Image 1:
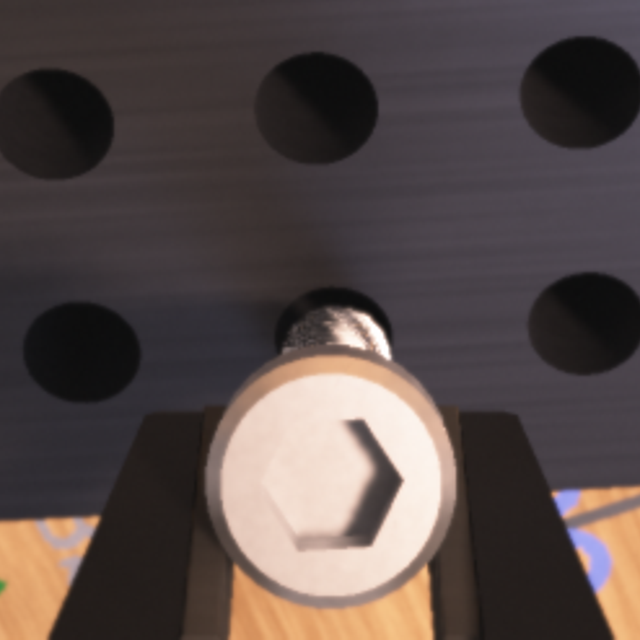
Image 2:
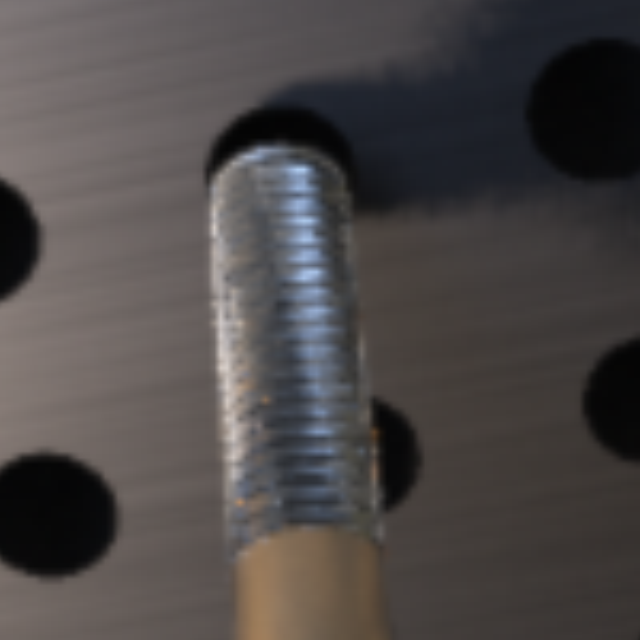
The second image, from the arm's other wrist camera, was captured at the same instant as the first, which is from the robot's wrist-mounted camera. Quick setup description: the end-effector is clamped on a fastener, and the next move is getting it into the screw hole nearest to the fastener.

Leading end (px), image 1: (334, 359)
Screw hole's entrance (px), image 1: (333, 338)
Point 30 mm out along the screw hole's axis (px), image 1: (334, 536)
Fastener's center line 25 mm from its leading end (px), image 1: (333, 397)
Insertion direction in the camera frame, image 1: [0.00, -0.37, 0.93]
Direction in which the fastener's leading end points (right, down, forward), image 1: [0.01, 0.05, 1.00]
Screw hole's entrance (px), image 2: (281, 175)
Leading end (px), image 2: (278, 190)
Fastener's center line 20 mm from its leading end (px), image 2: (295, 410)
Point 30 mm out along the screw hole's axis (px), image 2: (274, 356)
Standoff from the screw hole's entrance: 3 mm
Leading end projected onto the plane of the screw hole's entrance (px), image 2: (279, 173)
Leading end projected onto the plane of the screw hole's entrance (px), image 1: (334, 340)
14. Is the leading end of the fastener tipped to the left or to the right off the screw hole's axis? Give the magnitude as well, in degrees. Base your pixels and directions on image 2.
5 degrees left
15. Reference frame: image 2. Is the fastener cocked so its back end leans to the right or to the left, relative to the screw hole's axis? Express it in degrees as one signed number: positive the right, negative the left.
+5
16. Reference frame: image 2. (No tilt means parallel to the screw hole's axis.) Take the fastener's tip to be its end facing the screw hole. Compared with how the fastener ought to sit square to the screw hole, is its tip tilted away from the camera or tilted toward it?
Toward it
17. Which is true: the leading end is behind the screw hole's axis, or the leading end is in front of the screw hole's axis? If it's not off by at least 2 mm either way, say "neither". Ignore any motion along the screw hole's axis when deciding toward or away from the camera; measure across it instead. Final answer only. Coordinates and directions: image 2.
neither
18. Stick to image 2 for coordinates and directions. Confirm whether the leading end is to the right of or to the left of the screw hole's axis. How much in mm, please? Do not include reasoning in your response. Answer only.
0 mm
